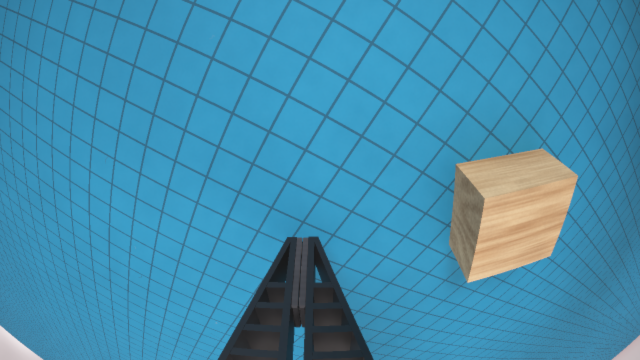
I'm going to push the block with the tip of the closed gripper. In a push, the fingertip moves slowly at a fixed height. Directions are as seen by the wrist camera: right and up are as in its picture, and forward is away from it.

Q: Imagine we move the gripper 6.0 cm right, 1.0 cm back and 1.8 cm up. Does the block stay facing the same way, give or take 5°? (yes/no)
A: no
